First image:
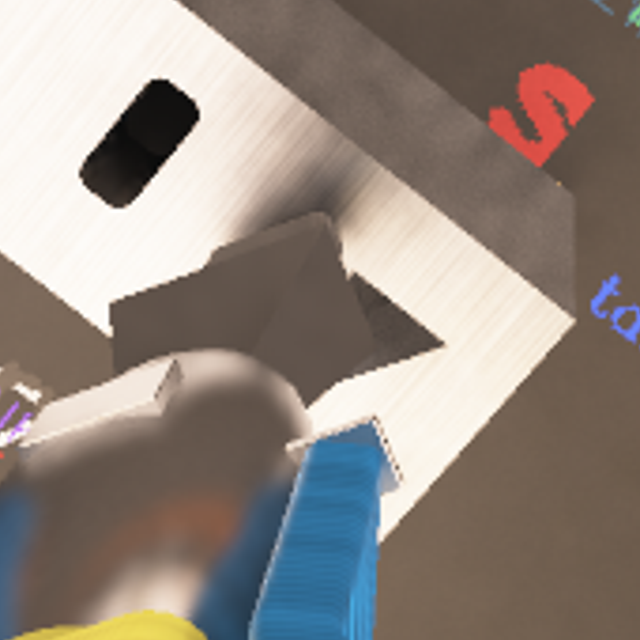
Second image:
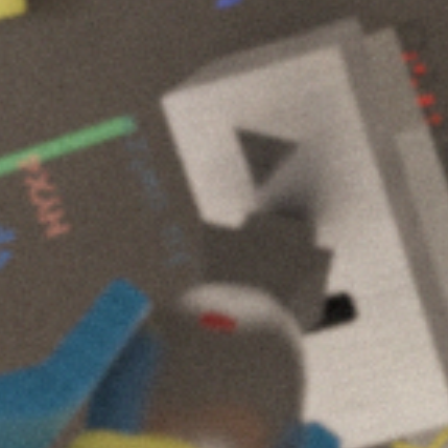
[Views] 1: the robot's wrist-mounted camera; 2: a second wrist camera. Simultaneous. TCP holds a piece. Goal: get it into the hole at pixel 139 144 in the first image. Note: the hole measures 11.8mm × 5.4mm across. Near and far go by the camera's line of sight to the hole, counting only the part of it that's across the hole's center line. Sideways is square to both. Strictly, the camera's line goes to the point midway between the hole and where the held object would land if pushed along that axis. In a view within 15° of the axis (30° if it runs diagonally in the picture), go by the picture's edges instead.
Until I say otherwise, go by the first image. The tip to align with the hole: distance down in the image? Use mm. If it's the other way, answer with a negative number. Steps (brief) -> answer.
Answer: Tip at [276, 252], hole at [139, 144]
Gap along the axis ≈ 1.9 mm
Pushed straight in, it lands at [280, 244]
Its miss has a component of 98.7 px down in the image
Scale that way ≈ 11.64 px/mm
Offset = 98.7 / 11.64 = 8.5 mm
Answer: -8.5

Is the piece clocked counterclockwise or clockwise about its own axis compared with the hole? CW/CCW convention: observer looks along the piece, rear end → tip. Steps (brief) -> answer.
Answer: Across its tip, its midline runs from [267, 229] to [286, 276]
Matched to the hole, that would run from [256, 236] to [297, 268]
So it's rolled about 29° clockwise
Answer: clockwise

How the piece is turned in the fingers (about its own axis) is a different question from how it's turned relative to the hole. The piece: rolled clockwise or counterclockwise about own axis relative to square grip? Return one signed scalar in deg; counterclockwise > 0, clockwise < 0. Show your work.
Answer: Across its tip, its midline runs from [267, 229] to [286, 276]
Square in the fingers, that would run from [278, 227] to [275, 277]
So it's rolled about 25° counterclockwise
Answer: 25

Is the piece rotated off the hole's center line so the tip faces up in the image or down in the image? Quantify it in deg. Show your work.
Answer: Tip at [276, 252]
50 mm back along its center line: [115, 596]
If it were straight, that would be at [115, 596]
The difference has a component of 0.0 px down in the image
At about 17.62 px/mm, that's 0.0 / 17.62 = 0.0 mm
Its rear end leans asin(0.0 / 50) = 0° that way
Answer: 0 deg
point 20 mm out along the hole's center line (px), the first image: [68, 228]
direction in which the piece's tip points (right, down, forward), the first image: [0.04, -0.16, 0.99]
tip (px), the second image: [280, 231]
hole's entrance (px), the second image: [318, 315]
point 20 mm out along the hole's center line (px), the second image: [298, 383]
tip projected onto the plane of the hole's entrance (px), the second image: [282, 226]
